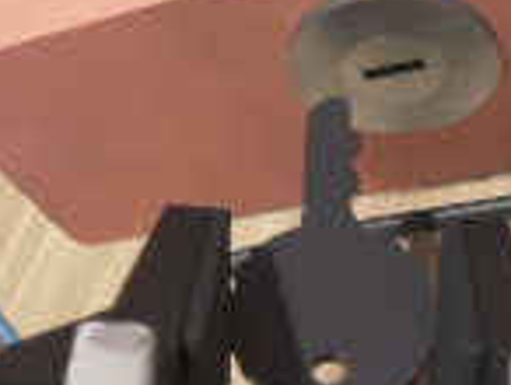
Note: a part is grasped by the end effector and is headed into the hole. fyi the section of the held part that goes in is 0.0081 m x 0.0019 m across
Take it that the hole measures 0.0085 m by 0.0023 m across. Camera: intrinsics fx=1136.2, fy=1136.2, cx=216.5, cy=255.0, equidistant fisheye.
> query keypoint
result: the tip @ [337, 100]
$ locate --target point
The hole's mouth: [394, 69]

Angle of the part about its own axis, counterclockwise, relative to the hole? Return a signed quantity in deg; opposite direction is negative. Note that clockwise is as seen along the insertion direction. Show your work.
Across its tip, its midline runs from [328, 100] to [346, 100]
Matched to the hole, that would run from [328, 102] to [346, 98]
So it's rolled about 22° clockwise
So: -22

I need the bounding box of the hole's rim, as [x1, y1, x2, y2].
[361, 57, 427, 81]

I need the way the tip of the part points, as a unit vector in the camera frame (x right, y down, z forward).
[0.08, -0.86, 0.51]

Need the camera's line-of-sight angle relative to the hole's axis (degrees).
50 deg

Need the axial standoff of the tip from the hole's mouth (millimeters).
5.1 mm

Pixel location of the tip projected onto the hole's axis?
[394, 99]

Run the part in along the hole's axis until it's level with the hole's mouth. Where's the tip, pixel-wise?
[338, 70]
